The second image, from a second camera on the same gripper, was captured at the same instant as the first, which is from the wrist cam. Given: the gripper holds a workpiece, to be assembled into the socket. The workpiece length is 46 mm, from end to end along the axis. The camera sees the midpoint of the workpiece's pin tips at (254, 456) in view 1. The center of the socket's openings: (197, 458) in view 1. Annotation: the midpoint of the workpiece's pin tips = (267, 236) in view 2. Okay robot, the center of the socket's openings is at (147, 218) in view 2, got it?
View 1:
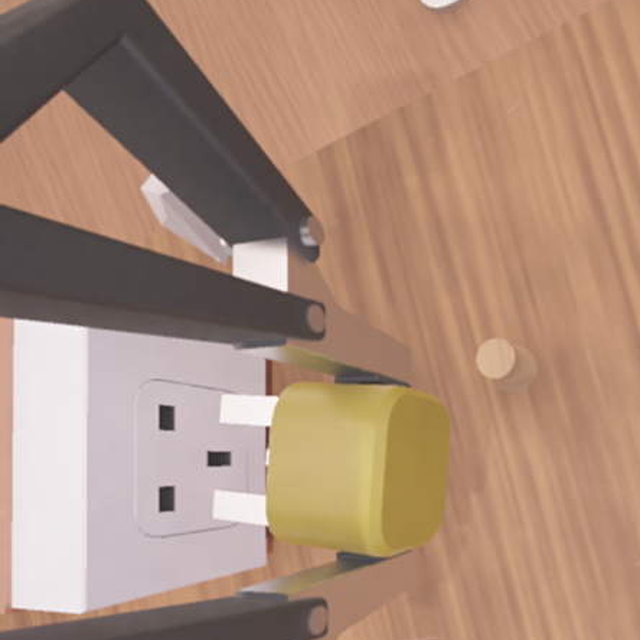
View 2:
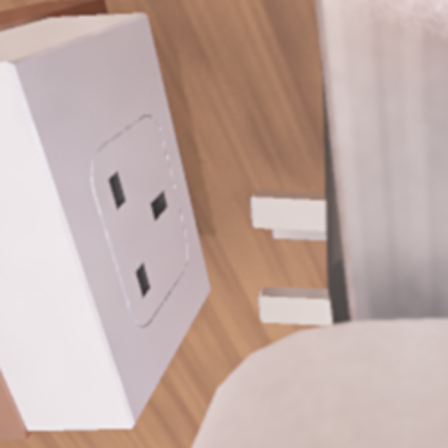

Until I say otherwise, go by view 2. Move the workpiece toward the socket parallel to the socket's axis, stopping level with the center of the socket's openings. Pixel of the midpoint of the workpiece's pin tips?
(127, 242)
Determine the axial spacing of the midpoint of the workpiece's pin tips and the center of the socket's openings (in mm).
30.8 mm
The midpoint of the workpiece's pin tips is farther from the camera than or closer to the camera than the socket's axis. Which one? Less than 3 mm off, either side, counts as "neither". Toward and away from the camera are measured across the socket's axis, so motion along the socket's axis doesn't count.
Closer
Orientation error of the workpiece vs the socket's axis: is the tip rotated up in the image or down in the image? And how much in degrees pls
Up, 4.9 deg
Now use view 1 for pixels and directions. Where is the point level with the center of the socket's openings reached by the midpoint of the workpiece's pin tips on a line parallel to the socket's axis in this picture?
(159, 459)
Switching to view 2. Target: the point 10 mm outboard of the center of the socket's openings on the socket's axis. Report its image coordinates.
(189, 216)
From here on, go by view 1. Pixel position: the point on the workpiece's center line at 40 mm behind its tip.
(396, 469)
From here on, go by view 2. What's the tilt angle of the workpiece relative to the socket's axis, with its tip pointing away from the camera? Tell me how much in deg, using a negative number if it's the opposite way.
-2.0
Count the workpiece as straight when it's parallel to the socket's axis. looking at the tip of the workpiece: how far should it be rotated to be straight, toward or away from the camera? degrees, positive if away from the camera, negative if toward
+2.0°
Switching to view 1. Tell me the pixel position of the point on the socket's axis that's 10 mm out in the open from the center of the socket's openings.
(225, 457)
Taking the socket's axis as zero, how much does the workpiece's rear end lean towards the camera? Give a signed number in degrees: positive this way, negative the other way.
0.4
